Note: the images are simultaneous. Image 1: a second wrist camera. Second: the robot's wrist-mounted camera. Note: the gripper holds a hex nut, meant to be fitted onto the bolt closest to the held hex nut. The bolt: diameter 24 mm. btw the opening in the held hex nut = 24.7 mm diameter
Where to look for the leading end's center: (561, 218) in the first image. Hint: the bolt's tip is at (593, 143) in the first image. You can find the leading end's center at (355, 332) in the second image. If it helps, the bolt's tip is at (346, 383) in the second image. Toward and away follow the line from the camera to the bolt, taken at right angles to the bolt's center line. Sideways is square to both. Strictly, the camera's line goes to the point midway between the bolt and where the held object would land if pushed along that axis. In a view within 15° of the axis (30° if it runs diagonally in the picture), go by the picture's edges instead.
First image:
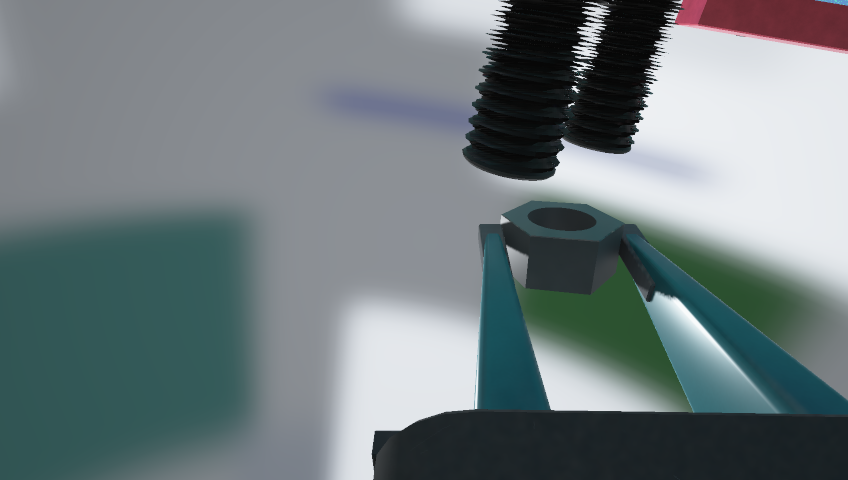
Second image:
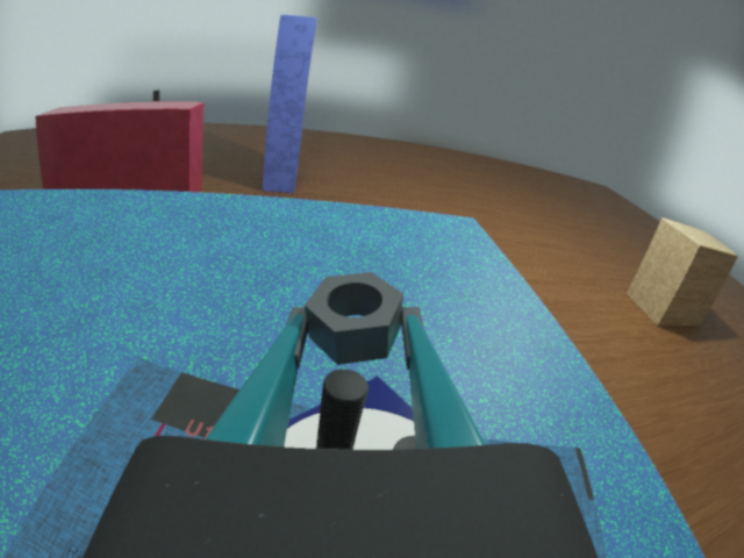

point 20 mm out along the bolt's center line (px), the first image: (575, 198)
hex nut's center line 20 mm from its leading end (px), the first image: (555, 266)
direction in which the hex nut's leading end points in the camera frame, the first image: [0.00, -0.92, -0.40]
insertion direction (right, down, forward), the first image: [0.15, -0.87, -0.46]
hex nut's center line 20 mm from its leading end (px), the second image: (354, 299)
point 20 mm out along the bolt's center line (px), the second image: (351, 356)
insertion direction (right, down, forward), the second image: [-0.16, 0.84, 0.52]
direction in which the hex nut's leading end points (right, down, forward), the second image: [-0.01, 0.81, 0.58]
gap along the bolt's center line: 30.3 mm
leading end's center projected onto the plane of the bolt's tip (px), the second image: (347, 376)
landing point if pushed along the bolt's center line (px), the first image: (587, 138)

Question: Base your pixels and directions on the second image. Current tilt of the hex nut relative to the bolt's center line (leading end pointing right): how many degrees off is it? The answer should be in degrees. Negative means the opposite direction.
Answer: +9

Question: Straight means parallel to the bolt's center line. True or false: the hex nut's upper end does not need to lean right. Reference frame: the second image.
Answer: false

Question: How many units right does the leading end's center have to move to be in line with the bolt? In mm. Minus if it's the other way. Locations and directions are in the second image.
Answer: -0.1

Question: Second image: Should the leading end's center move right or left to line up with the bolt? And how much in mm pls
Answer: left, 0.1 mm

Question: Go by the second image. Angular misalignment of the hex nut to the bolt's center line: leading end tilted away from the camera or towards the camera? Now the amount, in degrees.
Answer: away, 5°

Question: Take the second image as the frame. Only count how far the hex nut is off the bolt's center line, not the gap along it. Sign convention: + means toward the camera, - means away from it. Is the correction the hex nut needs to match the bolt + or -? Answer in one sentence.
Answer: The correction is +.

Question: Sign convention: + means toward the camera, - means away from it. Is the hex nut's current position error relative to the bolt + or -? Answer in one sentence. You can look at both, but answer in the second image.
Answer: The error is -.
